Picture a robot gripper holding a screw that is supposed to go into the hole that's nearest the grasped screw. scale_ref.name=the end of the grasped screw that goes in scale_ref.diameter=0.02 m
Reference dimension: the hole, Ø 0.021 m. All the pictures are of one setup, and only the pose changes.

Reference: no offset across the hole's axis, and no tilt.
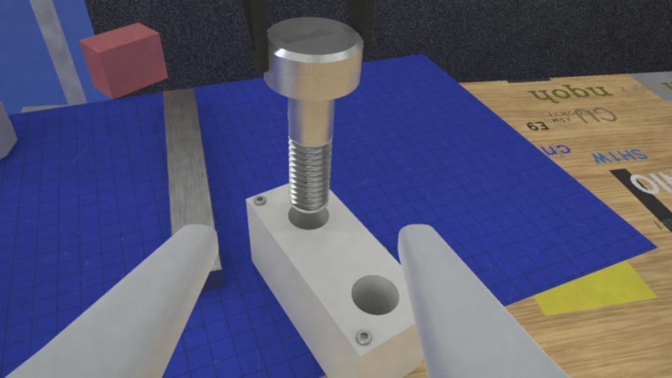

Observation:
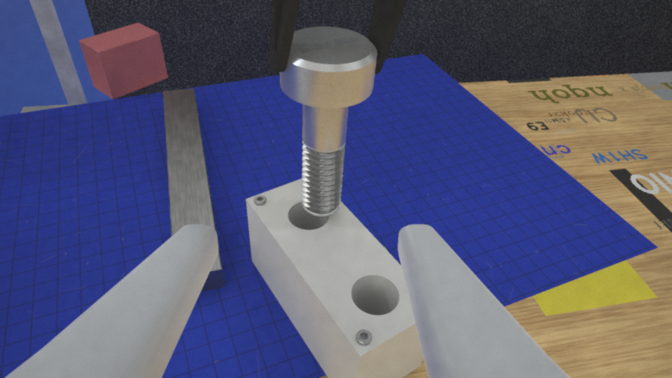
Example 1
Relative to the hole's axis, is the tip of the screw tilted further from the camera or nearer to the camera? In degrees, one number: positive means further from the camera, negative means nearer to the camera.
0
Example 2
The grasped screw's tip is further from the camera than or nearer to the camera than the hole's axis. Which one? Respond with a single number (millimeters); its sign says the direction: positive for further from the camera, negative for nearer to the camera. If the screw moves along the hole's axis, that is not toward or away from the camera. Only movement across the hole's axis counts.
2.9
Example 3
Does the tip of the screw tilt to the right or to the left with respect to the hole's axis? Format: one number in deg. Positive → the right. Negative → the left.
0
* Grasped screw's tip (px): (321, 203)

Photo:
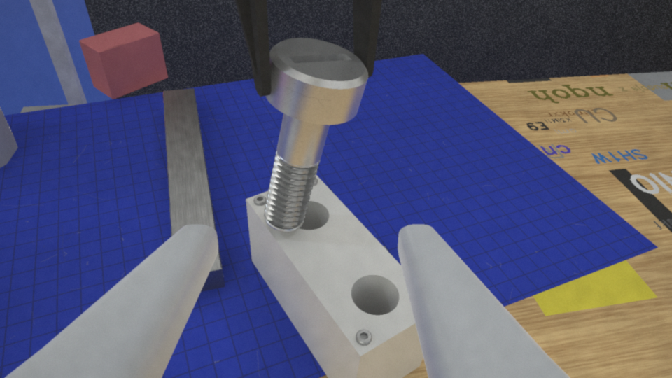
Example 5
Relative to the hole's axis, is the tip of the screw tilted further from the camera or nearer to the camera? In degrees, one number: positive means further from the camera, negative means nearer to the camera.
-1
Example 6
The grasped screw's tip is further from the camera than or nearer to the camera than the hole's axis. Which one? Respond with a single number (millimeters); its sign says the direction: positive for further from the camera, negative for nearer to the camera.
-7.2
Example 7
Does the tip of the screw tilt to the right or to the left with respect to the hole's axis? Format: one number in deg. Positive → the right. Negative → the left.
-11
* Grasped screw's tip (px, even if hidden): (283, 218)

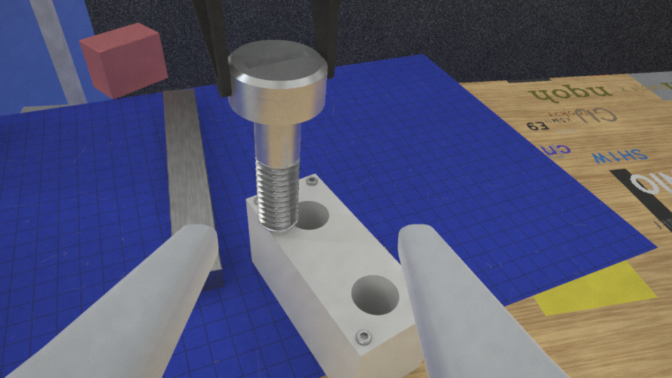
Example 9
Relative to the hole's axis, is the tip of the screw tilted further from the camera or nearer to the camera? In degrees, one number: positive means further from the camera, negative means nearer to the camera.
0
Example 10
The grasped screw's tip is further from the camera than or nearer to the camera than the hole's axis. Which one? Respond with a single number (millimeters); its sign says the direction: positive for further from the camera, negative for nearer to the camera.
-5.3
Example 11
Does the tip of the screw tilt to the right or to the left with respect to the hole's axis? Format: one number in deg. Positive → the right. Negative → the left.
-1
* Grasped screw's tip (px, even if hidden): (277, 218)

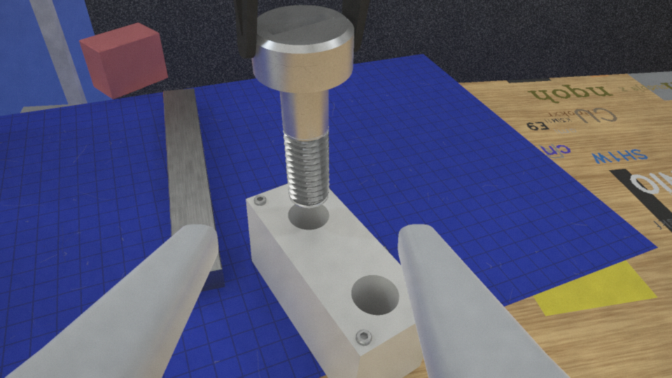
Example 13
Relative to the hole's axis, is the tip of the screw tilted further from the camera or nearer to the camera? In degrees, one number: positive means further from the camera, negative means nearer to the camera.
1
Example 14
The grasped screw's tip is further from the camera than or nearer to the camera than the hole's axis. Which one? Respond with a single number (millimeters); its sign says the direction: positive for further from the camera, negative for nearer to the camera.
-2.5
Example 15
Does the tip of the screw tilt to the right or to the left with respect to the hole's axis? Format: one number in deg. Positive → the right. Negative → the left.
3
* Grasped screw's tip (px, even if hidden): (308, 194)
